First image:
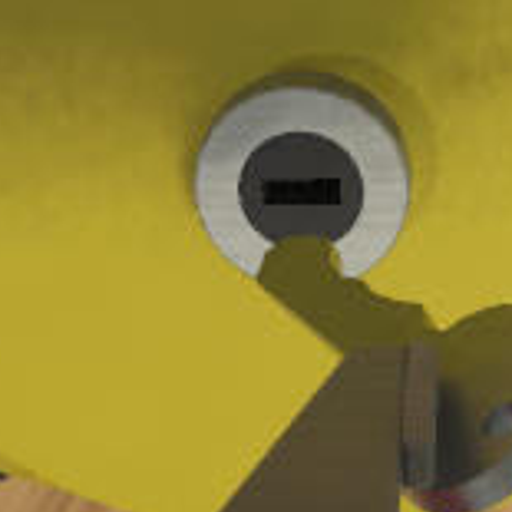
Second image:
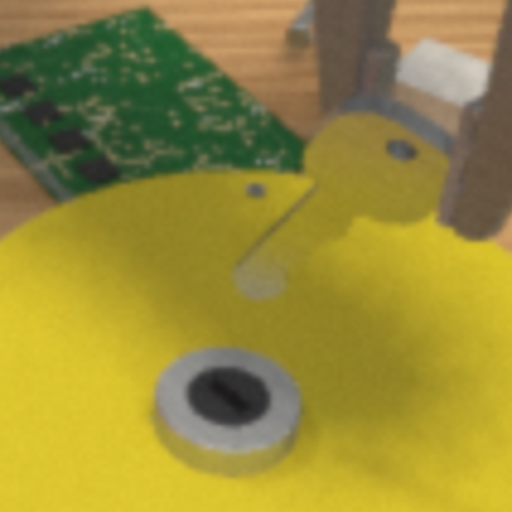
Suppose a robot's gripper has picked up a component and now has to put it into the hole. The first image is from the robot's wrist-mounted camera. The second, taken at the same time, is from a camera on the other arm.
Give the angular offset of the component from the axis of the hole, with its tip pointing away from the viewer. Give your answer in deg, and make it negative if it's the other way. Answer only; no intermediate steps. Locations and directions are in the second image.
20
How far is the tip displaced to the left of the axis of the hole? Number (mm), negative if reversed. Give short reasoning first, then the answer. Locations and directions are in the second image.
Tip at (248, 289), hole at (228, 396)
Gap along the axis ≈ 22.9 mm
Pushed straight in, it lands at (234, 392)
Its miss has a component of 5.4 px to the right
Scale that way ≈ 5.98 px/mm
Offset = 5.4 / 5.98 = 0.9 mm
So: -0.9
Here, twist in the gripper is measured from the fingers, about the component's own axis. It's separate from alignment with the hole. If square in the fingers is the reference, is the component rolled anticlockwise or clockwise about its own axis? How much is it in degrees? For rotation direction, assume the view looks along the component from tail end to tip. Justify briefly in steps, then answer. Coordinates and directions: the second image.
Across its tip, its midline runs from (241, 285) to (255, 293)
Square in the fingers, that would run from (244, 283) to (253, 296)
So it's rolled about 30° anticlockwise
So: Anticlockwise, 30 deg
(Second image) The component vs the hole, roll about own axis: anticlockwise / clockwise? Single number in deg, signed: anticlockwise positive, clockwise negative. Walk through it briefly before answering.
Across its tip, its midline runs from (241, 285) to (255, 293)
Matched to the hole, that would run from (244, 283) to (253, 296)
So it's rolled about 30° anticlockwise
So: 30
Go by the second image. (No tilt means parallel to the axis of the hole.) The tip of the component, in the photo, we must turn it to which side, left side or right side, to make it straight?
right
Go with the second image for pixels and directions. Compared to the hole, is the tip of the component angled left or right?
Left.
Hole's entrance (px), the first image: (301, 191)
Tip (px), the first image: (280, 253)
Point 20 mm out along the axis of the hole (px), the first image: (284, 255)
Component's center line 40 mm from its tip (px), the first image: (469, 399)
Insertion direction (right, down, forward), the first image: [0.01, -0.42, 0.91]
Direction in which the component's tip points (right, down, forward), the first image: [-0.47, -0.36, 0.80]
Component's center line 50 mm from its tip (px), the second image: (416, 130)
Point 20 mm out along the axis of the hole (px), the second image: (240, 307)
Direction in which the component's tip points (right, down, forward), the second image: [-0.32, 0.38, 0.87]
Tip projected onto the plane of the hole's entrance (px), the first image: (300, 180)
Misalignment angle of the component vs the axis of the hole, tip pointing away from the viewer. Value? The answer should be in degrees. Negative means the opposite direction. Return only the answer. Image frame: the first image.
9
